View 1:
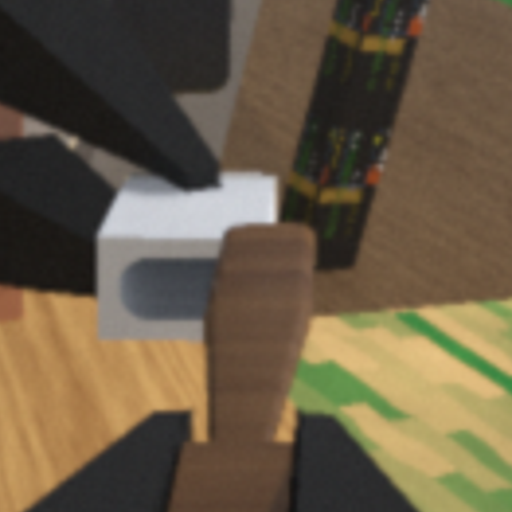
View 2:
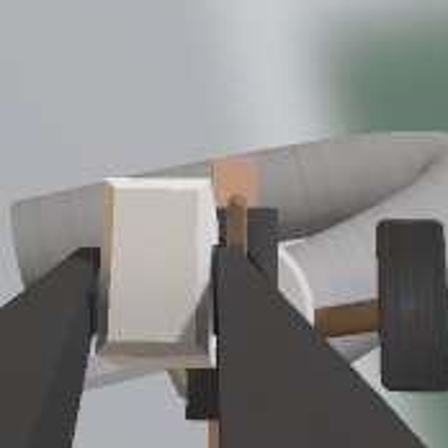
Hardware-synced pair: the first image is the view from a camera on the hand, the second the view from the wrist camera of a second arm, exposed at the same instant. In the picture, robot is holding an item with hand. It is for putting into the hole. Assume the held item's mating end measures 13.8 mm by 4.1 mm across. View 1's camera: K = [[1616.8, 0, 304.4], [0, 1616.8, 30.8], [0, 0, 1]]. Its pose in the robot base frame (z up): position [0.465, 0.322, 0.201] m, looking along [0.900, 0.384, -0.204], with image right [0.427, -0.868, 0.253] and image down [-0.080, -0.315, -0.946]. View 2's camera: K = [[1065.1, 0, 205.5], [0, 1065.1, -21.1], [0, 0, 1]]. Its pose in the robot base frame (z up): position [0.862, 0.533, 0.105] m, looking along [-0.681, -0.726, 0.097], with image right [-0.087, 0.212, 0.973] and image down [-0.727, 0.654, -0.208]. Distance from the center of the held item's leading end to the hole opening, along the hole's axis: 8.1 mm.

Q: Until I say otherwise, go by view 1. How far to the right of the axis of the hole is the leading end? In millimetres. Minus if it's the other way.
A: +11
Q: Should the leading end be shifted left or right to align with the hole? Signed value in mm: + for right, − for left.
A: -11
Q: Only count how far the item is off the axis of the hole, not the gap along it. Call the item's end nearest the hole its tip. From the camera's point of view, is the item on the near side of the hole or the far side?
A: The near side.
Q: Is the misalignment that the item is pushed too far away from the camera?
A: No
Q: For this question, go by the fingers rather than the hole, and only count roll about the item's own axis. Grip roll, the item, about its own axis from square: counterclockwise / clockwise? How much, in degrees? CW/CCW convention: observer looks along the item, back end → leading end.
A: Counterclockwise, 1°
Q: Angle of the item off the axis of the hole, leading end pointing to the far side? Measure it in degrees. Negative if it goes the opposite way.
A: 0
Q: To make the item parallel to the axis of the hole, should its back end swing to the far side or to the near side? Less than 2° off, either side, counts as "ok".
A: ok
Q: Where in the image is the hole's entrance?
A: x=181, y=289
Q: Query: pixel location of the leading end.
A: x=269, y=230
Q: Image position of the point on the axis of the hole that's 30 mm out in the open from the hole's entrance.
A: x=161, y=358
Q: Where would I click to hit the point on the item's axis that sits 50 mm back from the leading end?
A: x=253, y=348
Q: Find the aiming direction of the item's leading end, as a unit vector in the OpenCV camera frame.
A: [0.02, -0.16, 0.99]
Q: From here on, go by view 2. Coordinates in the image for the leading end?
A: x=236, y=224
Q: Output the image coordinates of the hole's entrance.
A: x=171, y=292
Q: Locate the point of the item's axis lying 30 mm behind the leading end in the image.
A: x=237, y=246
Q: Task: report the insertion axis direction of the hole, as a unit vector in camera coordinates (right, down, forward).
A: [-0.03, -0.38, -0.92]
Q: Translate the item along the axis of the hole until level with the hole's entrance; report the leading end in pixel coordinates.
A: x=236, y=217
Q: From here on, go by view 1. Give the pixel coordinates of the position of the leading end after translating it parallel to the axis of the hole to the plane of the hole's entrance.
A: x=271, y=215
